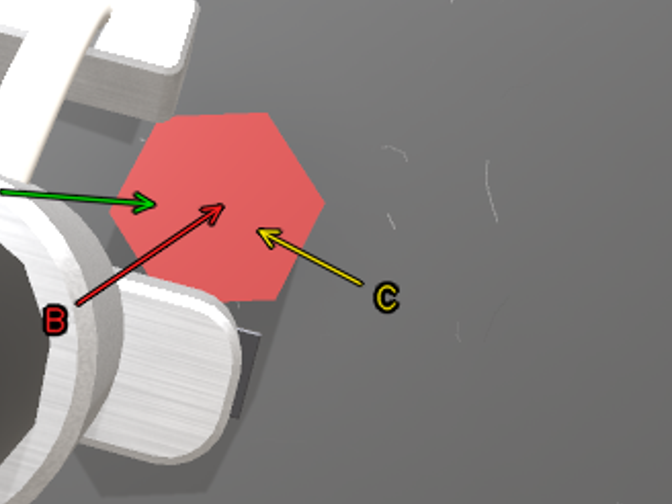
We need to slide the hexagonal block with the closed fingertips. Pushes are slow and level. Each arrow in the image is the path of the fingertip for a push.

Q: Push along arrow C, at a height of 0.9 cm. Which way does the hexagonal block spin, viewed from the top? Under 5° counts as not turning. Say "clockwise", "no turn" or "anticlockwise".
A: no turn
